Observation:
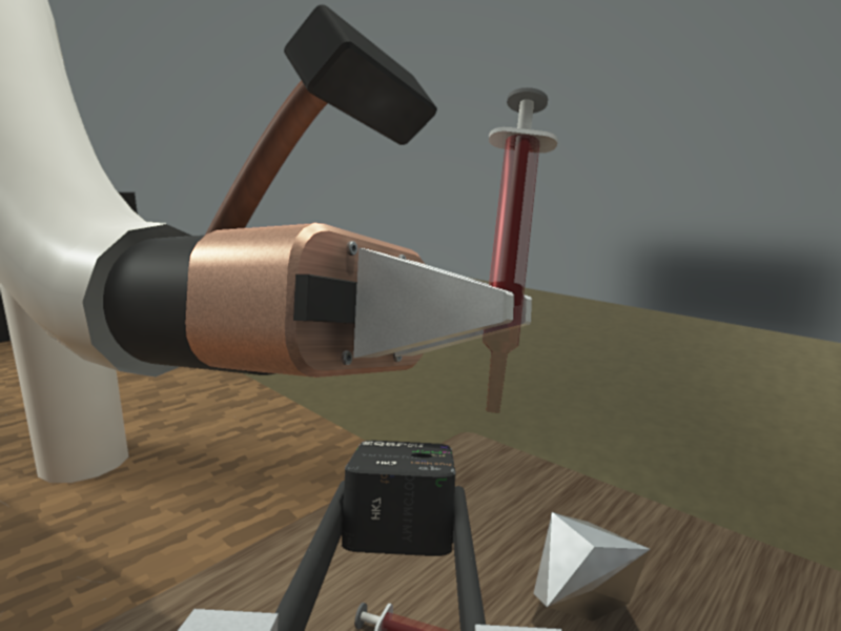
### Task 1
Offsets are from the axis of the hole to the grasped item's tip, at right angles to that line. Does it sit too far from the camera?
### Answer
Yes.

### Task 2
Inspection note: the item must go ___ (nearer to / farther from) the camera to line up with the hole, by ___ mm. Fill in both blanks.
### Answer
Nearer to, 13 mm

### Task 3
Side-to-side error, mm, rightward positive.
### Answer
21 mm

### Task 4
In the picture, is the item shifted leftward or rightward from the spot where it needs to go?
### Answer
It's shifted rightward.

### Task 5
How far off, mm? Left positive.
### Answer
-21 mm

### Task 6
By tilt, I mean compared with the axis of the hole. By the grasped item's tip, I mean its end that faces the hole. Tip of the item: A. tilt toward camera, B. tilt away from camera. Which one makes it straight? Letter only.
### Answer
B

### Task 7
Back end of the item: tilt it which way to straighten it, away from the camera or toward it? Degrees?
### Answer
Toward the camera, 8°

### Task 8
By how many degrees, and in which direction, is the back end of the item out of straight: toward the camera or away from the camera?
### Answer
8°, away from the camera

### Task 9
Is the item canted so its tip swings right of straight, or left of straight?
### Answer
Left

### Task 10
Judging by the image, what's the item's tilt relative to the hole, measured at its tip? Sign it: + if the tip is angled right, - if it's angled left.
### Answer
-5°

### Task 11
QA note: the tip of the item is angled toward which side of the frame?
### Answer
Left
